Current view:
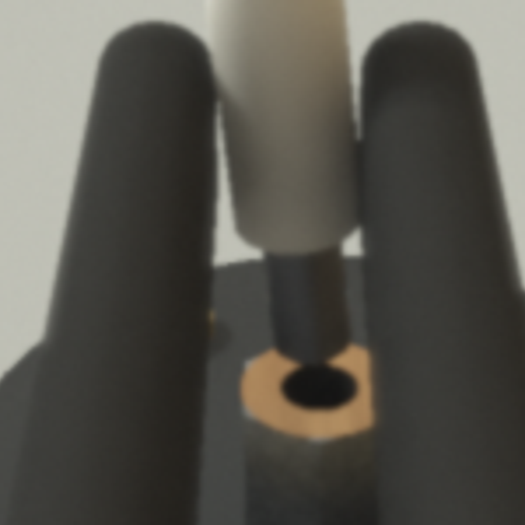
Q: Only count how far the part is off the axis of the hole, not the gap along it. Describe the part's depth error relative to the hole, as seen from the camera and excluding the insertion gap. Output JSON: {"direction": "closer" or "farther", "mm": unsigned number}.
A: {"direction": "closer", "mm": 3.7}
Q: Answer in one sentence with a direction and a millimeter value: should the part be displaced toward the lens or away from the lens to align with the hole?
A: It should be displaced 3.7 mm away from the lens.
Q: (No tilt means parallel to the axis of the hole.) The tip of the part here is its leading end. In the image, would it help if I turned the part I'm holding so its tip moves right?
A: No
